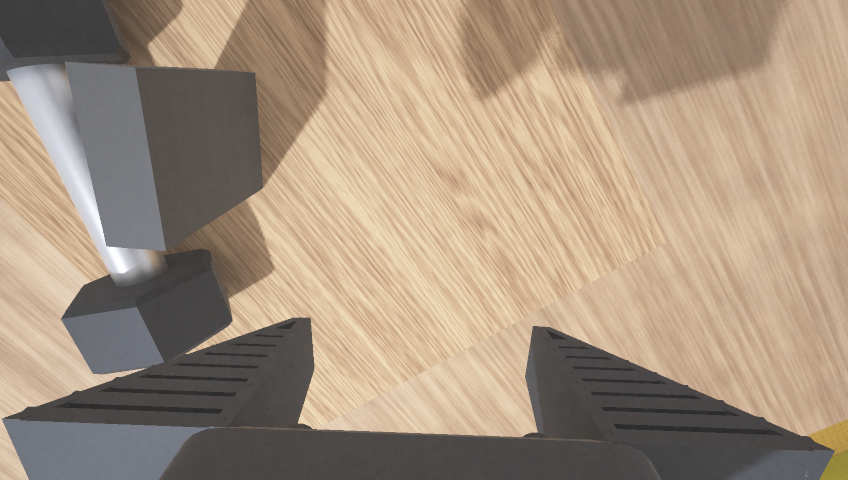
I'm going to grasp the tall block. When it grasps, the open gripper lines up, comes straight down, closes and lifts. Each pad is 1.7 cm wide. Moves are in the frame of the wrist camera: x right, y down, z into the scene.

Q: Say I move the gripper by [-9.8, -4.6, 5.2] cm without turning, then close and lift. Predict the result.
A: It's held firmly, and lifts cleanly.

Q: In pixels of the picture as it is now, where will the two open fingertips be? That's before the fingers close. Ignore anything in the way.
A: [107, 198] and [256, 204]

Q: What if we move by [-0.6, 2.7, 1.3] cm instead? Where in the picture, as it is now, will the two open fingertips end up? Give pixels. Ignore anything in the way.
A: [303, 418] and [497, 425]

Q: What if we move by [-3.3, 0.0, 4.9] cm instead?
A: [265, 312] and [416, 318]

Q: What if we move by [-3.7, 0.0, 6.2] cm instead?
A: [265, 307] and [405, 312]

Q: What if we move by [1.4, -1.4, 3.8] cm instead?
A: [377, 280] and [539, 286]

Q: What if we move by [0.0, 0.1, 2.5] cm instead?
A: [331, 328] and [509, 334]

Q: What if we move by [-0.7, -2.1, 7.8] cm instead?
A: [342, 256] and [470, 261]
